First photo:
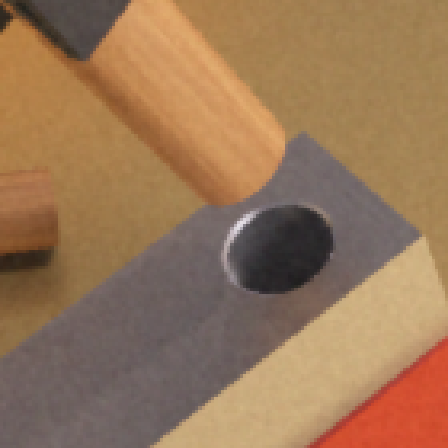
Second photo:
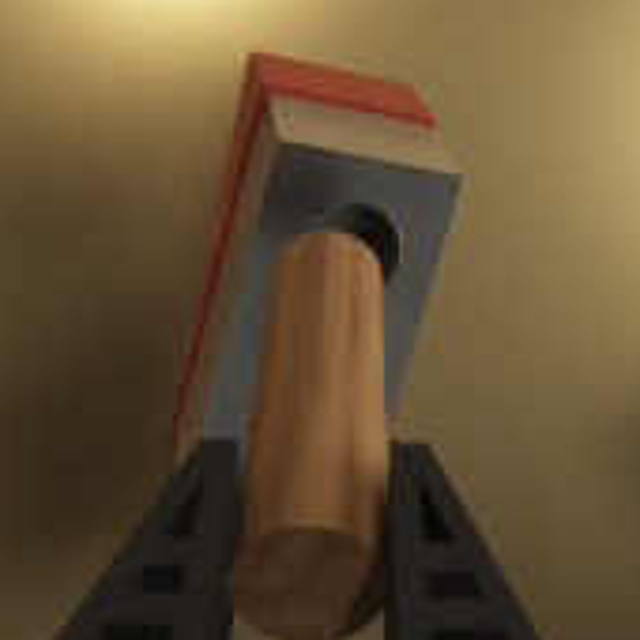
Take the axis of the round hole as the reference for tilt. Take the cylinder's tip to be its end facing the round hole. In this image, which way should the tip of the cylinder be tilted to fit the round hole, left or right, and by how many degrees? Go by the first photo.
Left, 13 degrees
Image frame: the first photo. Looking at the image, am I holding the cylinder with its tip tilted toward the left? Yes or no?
No
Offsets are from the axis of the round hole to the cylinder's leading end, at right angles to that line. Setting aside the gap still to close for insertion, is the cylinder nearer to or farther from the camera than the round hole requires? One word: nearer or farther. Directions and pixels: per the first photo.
farther
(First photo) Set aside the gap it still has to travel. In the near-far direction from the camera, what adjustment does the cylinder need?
Move it nearer the camera.
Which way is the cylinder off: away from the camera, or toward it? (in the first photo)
away
